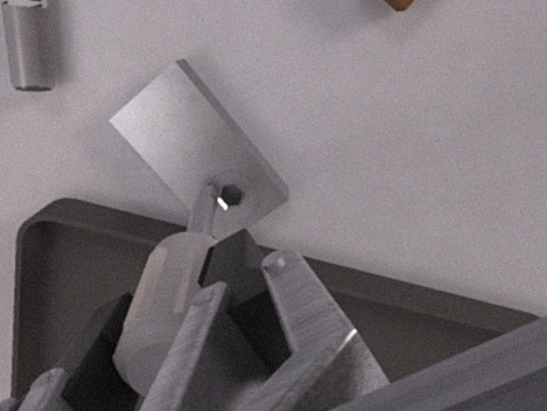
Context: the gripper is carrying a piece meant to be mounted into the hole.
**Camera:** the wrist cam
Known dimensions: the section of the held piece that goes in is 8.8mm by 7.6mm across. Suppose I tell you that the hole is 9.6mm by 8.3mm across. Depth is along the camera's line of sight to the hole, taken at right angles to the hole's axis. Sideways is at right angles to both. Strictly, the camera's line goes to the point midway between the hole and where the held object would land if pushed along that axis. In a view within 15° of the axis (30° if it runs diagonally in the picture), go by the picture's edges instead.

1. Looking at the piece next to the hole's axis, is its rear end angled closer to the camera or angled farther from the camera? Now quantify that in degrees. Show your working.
If it were straight, the piece would be seen about 23° from end-on
It's seen about 26° from end-on
Its rear end leans 26 - 23 = 3° farther from the camera, so its tip points closer to the camera
=> farther, 3°
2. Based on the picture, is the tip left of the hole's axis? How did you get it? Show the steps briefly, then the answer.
Tip at (207, 194), hole at (230, 197)
Gap along the axis ≈ 1.7 mm
Pushed straight in, it lands at (208, 192)
Its miss has a component of 22.0 px left
Scale that way ≈ 2.55 px/mm
Offset = 22.0 / 2.55 = 8.6 mm
=> yes
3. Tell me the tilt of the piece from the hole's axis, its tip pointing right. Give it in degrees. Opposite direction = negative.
-6
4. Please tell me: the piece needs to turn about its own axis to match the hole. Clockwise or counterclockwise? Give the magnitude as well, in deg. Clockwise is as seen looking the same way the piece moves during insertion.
counterclockwise, 8°
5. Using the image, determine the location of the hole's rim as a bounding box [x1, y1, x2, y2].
[219, 186, 242, 207]
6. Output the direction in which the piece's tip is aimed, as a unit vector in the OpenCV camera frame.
[-0.02, -0.46, 0.89]
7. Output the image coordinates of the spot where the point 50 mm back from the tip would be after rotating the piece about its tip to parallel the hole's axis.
(176, 255)
